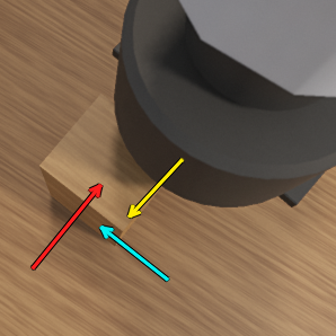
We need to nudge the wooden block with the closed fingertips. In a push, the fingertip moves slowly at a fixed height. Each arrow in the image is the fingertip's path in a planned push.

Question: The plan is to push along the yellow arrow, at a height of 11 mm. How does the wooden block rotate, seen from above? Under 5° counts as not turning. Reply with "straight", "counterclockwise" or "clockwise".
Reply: clockwise
